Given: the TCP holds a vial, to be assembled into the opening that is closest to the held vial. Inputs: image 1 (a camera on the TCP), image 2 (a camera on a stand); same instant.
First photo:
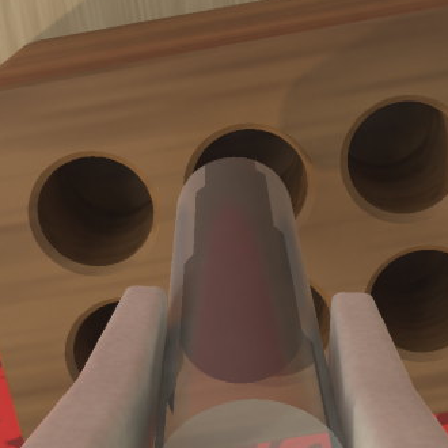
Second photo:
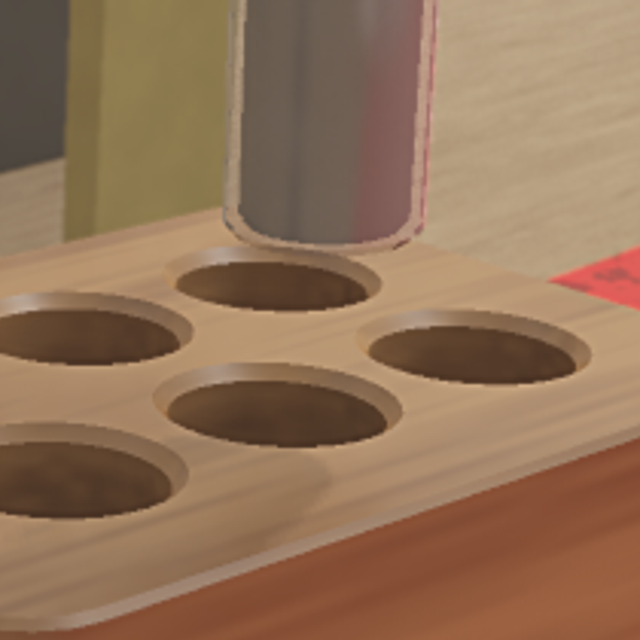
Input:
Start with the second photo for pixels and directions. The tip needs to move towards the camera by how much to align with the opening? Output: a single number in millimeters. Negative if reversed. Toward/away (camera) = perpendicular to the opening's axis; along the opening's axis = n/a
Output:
1
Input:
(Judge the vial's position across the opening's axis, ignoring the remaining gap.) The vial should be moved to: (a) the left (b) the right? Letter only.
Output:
a
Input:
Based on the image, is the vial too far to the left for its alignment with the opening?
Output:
No
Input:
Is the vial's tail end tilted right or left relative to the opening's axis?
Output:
Left
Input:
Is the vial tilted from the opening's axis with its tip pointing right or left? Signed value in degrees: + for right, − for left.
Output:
1.8
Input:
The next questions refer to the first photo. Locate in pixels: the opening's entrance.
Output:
[249, 187]
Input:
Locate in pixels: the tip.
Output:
[234, 210]
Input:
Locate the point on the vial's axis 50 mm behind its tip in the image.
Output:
[243, 349]
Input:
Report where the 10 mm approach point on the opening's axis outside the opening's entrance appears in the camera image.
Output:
[250, 205]
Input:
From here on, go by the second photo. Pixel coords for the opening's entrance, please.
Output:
[277, 403]
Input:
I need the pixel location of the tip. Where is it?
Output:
[323, 231]
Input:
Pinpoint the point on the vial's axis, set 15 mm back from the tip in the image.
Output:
[330, 71]
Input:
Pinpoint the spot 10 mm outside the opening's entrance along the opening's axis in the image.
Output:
[284, 303]
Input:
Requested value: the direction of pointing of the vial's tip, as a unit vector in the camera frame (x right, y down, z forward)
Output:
[0.01, 0.90, 0.44]
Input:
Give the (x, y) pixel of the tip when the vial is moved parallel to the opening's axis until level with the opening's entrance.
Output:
[309, 403]
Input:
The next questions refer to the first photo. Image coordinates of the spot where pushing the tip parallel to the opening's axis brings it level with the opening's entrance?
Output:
[234, 180]
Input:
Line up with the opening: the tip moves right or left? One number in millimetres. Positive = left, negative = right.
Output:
-3
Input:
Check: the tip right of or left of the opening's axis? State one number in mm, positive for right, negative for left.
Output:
-3
